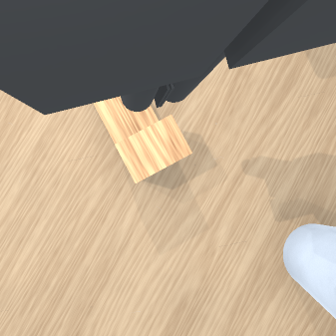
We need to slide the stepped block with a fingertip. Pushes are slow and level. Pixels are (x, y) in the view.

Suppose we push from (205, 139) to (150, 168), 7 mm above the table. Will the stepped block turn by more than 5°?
Yes

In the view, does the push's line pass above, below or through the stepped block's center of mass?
Below it

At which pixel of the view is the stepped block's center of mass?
(143, 141)

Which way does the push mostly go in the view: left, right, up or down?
left
